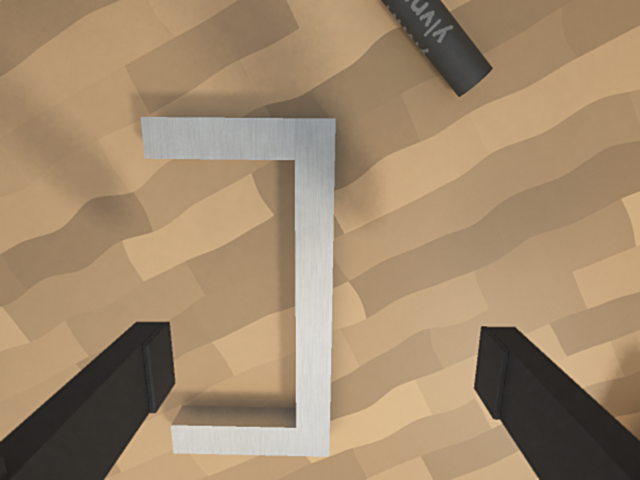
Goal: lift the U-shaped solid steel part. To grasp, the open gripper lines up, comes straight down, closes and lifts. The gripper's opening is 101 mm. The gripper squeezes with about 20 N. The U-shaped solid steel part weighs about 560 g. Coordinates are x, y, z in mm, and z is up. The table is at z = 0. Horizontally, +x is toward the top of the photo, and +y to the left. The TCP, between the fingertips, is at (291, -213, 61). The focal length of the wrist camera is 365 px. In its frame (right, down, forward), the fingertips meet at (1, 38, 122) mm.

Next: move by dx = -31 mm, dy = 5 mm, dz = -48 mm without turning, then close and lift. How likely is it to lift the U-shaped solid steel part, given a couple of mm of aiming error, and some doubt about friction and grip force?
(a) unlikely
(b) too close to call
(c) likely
b
